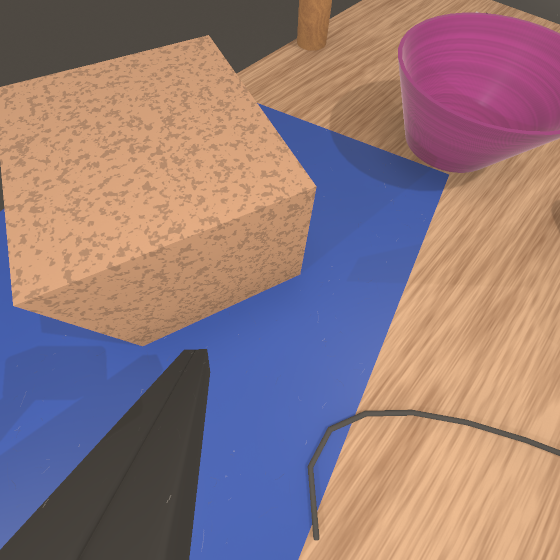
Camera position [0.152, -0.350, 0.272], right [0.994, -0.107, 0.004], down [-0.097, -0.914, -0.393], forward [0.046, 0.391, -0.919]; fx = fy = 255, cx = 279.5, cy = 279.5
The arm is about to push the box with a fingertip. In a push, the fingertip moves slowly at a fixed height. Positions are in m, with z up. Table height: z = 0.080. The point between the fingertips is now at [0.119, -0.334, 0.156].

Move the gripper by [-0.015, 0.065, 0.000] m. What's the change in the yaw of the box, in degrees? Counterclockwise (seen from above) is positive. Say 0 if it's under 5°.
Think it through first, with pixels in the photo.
The push goes from [198, 359] to [171, 236].
In the photo, it goes mostly up.
The center of mass is at [174, 198]. Projected to the push's height, it's at [158, 168].
The push's line passes through the center of mass.
Pushing up, through the center of mass, slides it with almost no turn.
Answer: 0

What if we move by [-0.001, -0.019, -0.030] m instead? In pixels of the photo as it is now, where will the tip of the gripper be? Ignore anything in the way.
[212, 403]

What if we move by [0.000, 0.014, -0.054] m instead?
[222, 345]

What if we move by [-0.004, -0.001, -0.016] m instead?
[199, 365]

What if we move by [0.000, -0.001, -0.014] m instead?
[206, 365]
